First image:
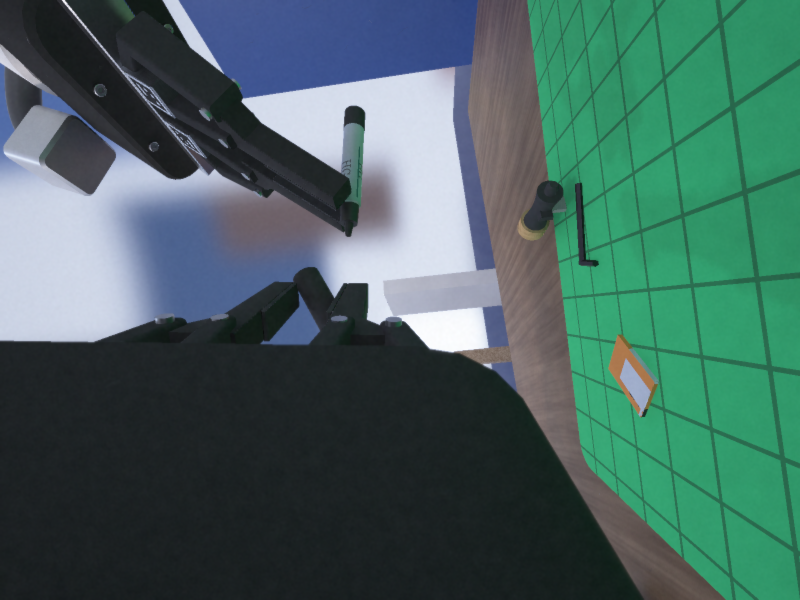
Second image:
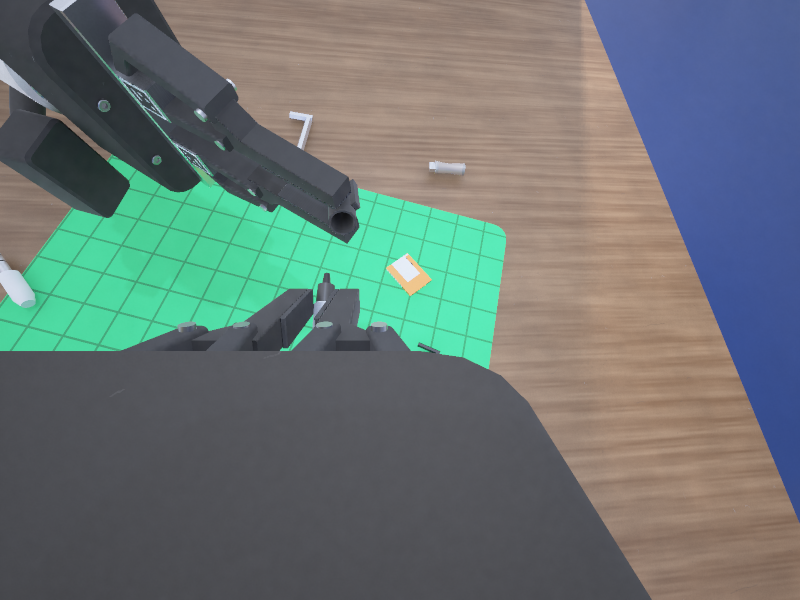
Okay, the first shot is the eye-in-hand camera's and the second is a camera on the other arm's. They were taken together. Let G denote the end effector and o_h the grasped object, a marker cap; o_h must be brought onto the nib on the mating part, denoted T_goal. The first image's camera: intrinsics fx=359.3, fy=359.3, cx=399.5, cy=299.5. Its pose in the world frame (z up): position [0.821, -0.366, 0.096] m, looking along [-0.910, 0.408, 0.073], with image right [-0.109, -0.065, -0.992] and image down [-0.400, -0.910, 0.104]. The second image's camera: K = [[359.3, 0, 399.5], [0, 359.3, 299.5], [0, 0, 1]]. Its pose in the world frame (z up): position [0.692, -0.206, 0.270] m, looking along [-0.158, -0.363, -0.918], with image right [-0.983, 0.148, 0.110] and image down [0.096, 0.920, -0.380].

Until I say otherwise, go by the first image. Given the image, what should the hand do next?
Swing the marker cap's back end 29° to the left and 17° further from the camera, pivoting on its leading end. Move the marker cap 16.4 mm to the right and 12.7 mm nearer to the camera. Then slide it straight on.
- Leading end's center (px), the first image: (305, 275)
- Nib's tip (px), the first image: (348, 235)
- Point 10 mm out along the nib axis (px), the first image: (347, 258)
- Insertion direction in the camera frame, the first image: [0.01, -0.96, 0.27]
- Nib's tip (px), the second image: (327, 273)
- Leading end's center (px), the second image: (342, 222)
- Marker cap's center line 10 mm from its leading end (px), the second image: (342, 211)
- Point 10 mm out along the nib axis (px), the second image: (328, 252)
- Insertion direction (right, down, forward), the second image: [0.00, 0.96, -0.30]
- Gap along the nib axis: 14.6 mm
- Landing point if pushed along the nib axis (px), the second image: (340, 256)
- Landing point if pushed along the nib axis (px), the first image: (308, 244)
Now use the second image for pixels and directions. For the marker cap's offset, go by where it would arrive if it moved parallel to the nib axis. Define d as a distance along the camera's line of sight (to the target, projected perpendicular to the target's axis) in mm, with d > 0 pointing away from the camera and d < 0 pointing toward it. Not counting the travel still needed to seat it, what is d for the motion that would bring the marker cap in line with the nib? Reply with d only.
20.1
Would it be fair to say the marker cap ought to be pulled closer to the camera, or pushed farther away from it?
pushed
